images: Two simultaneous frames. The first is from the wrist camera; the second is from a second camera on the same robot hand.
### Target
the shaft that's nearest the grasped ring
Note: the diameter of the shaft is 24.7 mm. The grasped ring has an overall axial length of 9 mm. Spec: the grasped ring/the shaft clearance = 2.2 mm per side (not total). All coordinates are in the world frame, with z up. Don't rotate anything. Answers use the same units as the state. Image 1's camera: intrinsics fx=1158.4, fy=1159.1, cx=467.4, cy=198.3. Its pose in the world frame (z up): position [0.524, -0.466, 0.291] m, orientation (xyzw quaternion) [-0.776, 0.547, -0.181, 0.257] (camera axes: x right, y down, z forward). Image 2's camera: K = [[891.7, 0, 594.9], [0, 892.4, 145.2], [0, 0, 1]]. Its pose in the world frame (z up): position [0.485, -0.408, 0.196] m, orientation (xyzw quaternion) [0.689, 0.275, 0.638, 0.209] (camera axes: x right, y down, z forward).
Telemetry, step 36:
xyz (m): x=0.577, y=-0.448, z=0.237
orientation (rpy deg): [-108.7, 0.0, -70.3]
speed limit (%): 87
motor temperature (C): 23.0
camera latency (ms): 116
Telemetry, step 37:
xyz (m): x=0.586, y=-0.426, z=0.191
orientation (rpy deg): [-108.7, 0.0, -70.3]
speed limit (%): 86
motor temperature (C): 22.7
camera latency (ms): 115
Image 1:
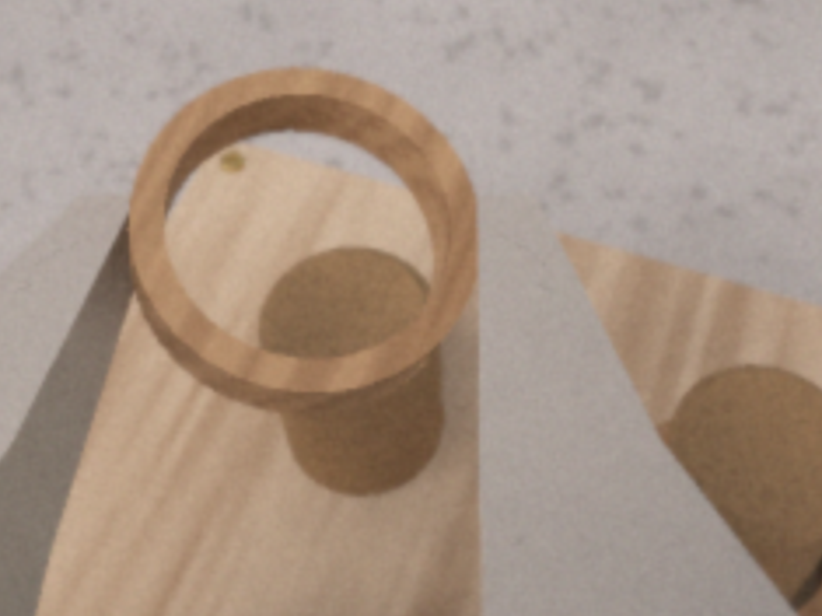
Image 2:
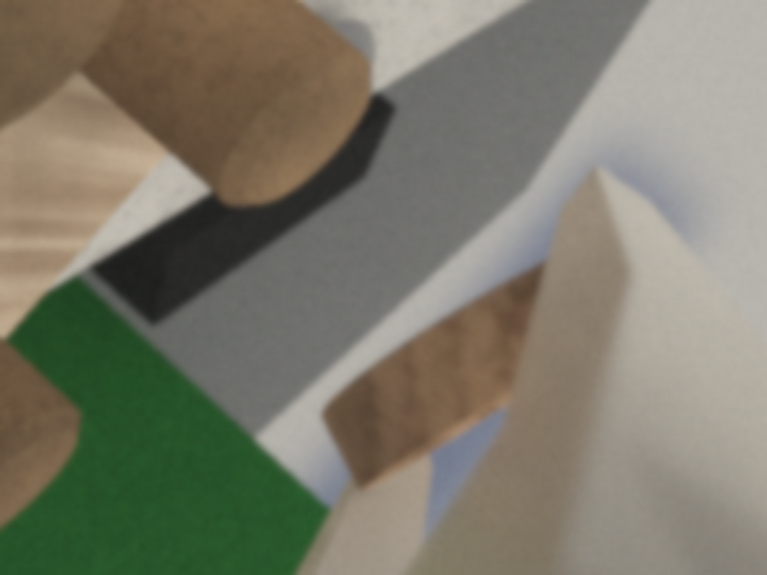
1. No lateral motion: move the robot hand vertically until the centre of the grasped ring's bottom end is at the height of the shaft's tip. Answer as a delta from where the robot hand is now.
x=0.000, y=0.000, z=-0.031

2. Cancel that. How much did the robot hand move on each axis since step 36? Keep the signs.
x=0.009, y=0.022, z=-0.046

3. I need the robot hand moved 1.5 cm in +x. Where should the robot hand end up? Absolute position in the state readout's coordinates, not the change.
x=0.601, y=-0.426, z=0.191
